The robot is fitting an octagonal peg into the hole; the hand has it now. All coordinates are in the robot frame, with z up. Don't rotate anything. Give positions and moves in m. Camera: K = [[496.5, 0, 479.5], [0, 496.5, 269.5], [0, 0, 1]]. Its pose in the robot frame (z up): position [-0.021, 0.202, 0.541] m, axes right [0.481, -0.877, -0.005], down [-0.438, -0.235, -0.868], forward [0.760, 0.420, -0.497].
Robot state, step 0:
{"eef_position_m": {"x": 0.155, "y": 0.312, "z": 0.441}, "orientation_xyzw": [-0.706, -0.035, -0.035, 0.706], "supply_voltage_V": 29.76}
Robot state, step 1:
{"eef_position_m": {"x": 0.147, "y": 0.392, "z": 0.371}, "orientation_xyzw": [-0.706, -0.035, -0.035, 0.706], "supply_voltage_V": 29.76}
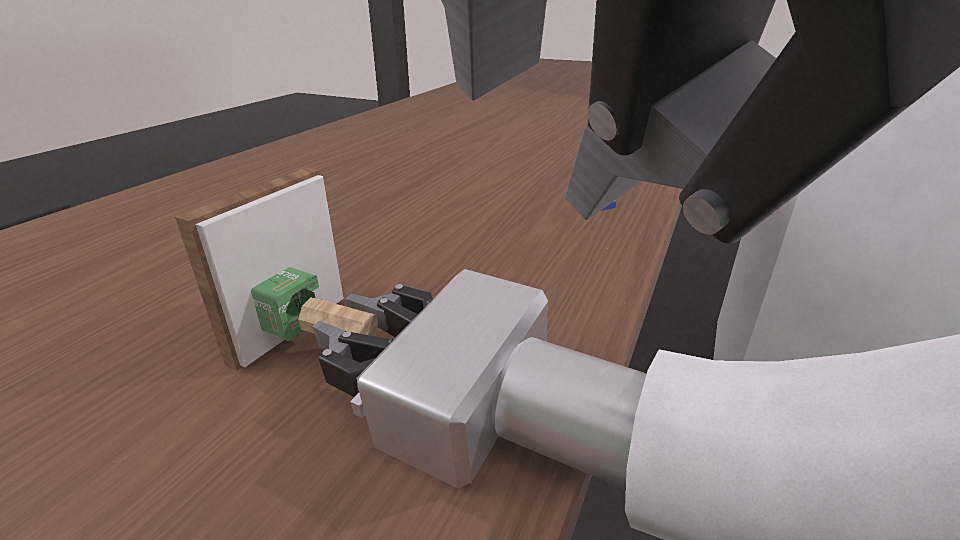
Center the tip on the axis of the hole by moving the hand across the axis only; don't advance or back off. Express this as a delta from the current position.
{"x": 0.000, "y": 0.000, "z": 0.003}
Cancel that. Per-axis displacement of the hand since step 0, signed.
{"x": -0.008, "y": 0.080, "z": -0.070}
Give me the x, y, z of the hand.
{"x": 0.147, "y": 0.392, "z": 0.371}
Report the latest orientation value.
[-0.706, -0.035, -0.035, 0.706]
